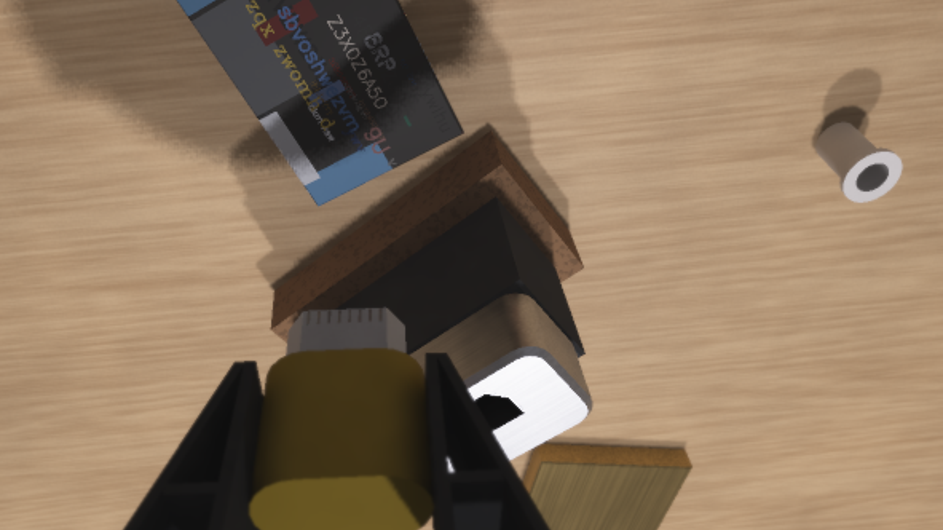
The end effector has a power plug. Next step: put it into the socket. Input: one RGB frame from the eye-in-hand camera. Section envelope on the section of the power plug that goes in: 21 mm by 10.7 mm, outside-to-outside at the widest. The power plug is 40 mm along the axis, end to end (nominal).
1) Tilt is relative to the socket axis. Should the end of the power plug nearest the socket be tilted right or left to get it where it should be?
left

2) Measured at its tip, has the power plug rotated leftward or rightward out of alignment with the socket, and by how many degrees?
Rightward, 2°

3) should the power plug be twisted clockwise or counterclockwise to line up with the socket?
counterclockwise

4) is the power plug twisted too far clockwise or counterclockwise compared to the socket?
clockwise

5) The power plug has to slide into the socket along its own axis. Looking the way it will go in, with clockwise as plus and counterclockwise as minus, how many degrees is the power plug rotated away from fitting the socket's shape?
+37°

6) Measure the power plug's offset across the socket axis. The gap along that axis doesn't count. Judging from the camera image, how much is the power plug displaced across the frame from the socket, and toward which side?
23.0 mm toward the left

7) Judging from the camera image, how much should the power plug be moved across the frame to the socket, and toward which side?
23.0 mm toward the right

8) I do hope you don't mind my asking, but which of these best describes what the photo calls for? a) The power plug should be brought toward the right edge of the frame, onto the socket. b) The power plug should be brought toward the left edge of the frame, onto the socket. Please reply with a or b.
a

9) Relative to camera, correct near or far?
Far

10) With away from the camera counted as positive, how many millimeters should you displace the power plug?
40.7 mm
